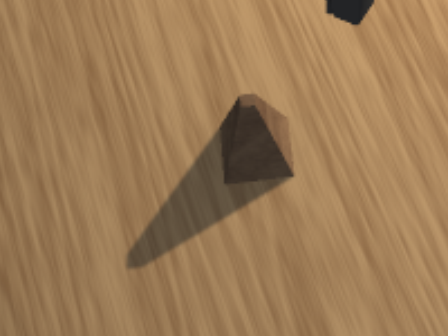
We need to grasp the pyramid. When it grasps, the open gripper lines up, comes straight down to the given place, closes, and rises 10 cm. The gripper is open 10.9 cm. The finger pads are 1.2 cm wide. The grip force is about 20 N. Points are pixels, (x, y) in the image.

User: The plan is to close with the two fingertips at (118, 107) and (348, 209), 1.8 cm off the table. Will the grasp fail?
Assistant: Yes.
